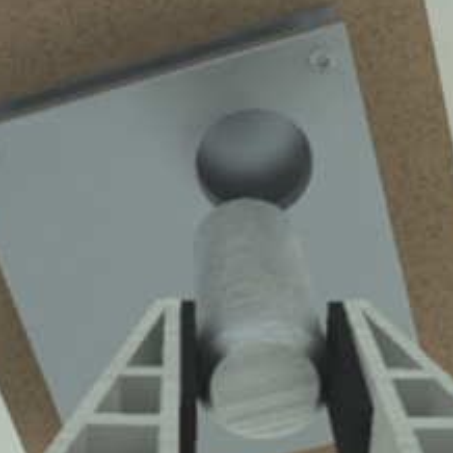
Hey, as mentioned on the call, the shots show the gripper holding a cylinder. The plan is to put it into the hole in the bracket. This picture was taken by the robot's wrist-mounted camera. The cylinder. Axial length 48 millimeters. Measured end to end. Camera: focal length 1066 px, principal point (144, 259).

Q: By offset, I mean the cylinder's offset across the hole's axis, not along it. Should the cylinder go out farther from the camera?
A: No
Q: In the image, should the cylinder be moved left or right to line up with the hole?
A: Right
